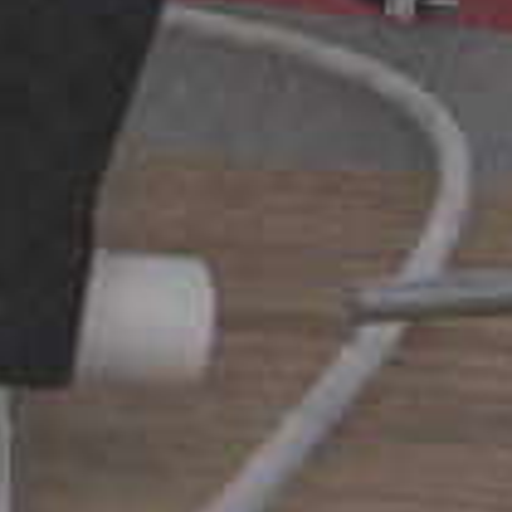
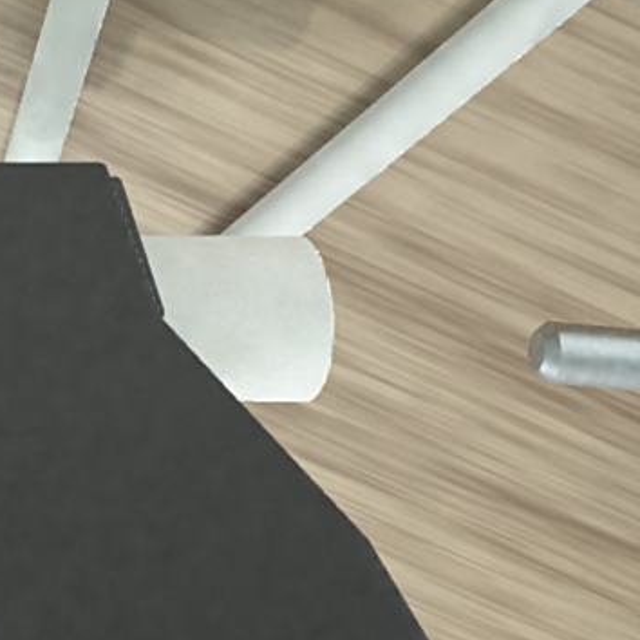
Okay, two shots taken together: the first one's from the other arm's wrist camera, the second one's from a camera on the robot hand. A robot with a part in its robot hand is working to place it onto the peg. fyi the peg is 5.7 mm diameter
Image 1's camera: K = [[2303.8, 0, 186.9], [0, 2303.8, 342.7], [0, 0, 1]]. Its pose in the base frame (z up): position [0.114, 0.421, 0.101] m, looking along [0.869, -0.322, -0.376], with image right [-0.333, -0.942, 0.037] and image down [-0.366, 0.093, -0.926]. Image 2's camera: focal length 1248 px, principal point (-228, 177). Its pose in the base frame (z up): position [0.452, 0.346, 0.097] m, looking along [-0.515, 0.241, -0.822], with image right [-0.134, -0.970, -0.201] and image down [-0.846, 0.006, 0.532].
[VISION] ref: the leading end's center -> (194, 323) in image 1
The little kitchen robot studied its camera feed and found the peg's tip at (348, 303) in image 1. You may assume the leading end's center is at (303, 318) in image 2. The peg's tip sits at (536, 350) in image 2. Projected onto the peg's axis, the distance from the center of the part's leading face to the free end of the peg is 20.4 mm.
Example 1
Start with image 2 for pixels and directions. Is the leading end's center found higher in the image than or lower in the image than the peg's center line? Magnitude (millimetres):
1.1 mm higher
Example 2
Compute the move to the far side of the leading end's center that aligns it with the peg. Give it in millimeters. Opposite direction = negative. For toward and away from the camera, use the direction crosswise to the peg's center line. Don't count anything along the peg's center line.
-1.3
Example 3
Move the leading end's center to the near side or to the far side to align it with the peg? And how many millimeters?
1.3 mm to the near side
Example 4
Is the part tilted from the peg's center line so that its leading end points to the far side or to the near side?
far side
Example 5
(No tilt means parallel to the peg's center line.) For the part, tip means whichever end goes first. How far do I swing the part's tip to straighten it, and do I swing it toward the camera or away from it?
7°, toward the camera
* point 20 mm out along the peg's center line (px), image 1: (198, 311)
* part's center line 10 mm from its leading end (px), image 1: (119, 317)
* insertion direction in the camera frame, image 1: [0.97, -0.06, 0.24]
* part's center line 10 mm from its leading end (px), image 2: (199, 317)
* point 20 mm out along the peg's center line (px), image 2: (310, 329)
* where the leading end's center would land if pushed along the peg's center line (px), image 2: (531, 338)
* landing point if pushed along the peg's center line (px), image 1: (347, 315)
